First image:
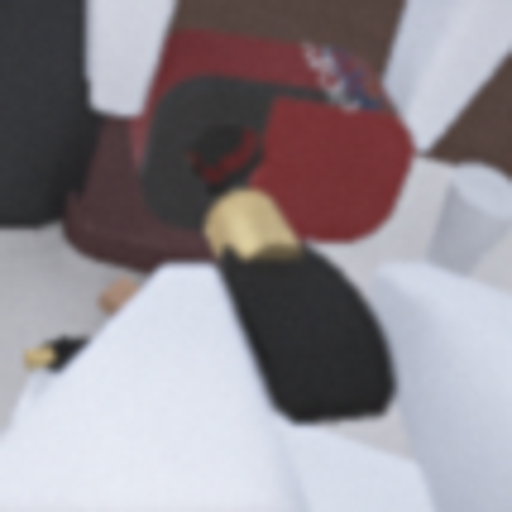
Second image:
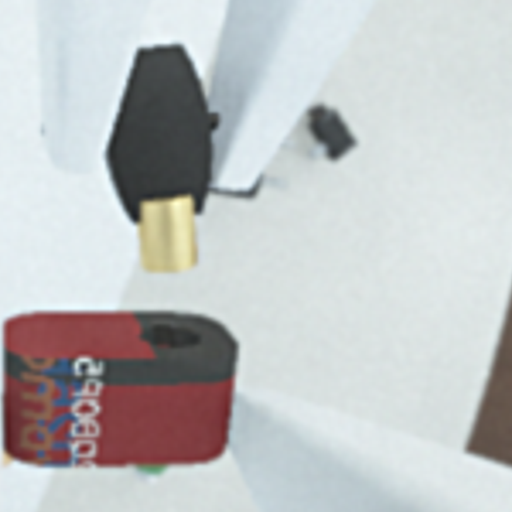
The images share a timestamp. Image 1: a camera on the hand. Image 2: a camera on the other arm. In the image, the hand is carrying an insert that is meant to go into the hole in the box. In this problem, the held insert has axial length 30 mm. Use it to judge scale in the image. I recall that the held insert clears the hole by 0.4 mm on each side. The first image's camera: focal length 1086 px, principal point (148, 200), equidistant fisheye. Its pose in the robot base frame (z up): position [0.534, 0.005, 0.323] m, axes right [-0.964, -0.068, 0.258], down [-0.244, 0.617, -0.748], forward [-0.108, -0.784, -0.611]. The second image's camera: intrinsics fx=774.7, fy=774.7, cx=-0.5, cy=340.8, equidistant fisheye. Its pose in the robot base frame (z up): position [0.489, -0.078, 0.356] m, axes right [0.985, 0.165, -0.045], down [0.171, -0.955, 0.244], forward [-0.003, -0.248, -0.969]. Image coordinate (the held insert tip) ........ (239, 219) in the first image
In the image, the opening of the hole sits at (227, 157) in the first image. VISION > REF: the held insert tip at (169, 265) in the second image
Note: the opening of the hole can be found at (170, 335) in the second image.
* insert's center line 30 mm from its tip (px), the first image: (345, 405)
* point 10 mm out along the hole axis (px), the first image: (242, 205)
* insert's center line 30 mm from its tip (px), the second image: (144, 49)
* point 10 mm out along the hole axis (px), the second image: (175, 266)
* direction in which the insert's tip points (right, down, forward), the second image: [0.16, 0.92, 0.35]
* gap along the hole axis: 0.010 m
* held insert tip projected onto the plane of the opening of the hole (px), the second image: (165, 330)
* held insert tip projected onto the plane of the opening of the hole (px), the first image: (225, 173)

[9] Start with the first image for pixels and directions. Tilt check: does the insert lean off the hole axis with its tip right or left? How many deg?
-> left, 8°

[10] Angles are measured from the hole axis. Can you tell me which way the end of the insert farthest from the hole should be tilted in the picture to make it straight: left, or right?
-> Left

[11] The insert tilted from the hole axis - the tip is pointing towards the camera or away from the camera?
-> towards

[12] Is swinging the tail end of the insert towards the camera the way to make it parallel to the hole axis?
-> yes

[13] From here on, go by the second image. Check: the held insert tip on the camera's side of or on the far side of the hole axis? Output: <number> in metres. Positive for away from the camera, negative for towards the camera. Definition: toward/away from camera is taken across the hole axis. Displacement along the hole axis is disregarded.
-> 0.002
